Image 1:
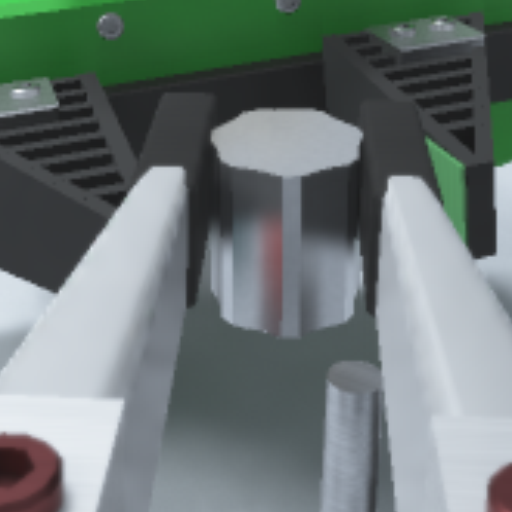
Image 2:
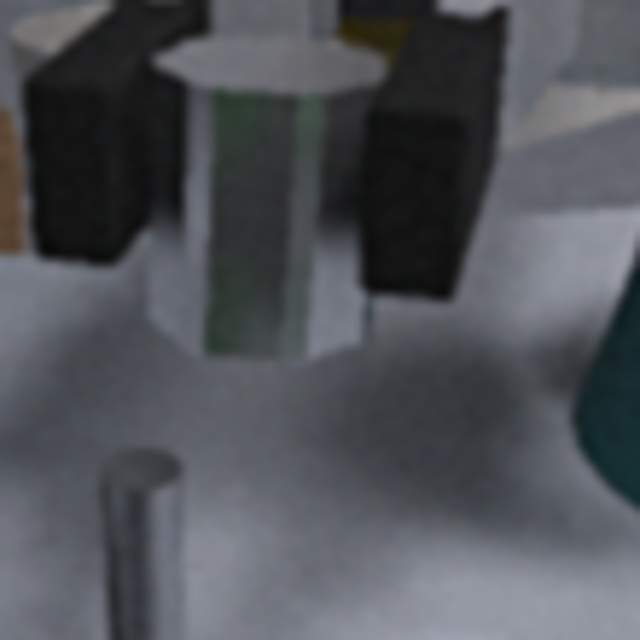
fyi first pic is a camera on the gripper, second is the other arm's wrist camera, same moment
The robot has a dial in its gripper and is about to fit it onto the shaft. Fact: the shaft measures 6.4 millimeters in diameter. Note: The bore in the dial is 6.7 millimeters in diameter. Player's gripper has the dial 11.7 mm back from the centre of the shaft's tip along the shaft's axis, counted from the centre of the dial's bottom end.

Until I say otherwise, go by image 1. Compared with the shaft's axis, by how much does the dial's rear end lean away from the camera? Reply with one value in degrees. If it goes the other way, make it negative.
-4
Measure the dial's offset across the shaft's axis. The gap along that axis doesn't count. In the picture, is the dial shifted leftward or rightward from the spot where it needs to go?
It's shifted leftward.
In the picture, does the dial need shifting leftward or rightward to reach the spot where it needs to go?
It needs shifting rightward.
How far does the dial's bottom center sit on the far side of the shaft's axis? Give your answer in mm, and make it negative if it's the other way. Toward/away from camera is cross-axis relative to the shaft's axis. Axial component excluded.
-3.6
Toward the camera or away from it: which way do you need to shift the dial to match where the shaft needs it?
Away
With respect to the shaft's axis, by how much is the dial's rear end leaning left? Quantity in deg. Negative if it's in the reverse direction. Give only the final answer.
1
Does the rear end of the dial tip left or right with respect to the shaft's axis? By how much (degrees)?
left, 1°
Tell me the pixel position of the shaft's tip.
(355, 376)
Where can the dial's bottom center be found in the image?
(285, 294)
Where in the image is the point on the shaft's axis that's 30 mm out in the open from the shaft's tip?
(370, 124)
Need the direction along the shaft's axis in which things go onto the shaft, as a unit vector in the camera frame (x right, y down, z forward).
[-0.03, 0.97, 0.25]
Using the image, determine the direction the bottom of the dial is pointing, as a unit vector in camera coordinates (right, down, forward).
[0.00, 0.95, 0.31]
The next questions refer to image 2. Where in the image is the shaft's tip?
(140, 469)
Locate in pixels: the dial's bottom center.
(259, 320)
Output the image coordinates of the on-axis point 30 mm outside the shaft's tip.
(126, 69)
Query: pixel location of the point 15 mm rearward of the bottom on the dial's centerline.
(271, 110)
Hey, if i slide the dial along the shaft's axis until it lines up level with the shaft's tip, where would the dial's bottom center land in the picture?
(257, 461)
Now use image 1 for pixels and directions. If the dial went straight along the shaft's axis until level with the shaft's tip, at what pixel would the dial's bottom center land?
(281, 391)
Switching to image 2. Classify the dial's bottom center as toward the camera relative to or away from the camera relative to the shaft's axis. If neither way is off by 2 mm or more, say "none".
none
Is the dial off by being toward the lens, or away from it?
Away from the lens, 1.0 mm.
